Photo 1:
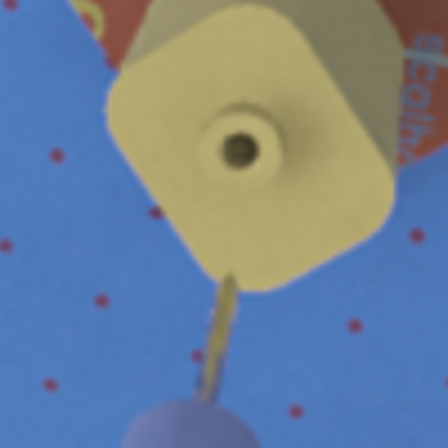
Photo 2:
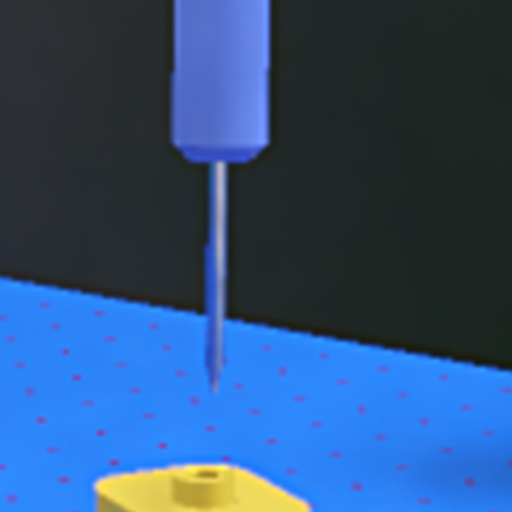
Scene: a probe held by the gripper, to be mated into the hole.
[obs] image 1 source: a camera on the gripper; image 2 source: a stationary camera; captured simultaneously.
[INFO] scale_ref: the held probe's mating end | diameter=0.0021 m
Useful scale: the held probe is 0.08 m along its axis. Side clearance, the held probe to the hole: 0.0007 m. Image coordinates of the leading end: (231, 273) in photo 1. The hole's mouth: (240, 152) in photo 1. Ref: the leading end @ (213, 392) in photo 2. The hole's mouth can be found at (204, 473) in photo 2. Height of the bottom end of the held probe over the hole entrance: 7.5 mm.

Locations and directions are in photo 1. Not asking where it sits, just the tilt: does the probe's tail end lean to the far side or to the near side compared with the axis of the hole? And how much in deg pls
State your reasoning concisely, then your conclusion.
If it were straight, the probe would be seen about 24° from end-on
It's seen about 30° from end-on
Its tail end leans 30 - 24 = 6° to the far side, so its leading end points to the near side
So: far side, 6 degrees

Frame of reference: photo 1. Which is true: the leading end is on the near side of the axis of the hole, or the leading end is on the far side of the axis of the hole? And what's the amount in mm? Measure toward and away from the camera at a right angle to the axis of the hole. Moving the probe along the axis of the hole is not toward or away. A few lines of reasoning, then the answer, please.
Photo 1: leading end at (231, 273), hole at (240, 152)
Photo 2: leading end at (213, 392), hole at (204, 473)
Let g be the gap along the axis, d the offset away from photo 1's camera, and s the offset to the right in photo 1
s ≈ 1.9 mm
In photo 1 it looks 10.5 mm out along the axis: 0.35 g + 0.94 d - 0.01 s = 10.5
In photo 2 it looks 9.6 mm out along the axis: 0.96 g + 0.26 d + 0.09 s = 9.6
Solving: g = 7.6 mm, d = 8.4 mm
So: far side, 8.4 mm
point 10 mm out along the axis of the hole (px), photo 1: (229, 191)
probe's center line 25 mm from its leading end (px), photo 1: (198, 429)
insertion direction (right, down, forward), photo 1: [0.20, -0.39, 0.90]
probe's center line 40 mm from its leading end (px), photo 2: (221, 48)
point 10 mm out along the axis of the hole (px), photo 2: (204, 390)
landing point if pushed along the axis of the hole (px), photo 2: (213, 453)
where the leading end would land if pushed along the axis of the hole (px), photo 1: (239, 241)

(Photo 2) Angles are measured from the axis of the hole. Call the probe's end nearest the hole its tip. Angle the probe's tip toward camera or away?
away

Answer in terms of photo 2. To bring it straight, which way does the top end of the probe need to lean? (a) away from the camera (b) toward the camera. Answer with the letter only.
b
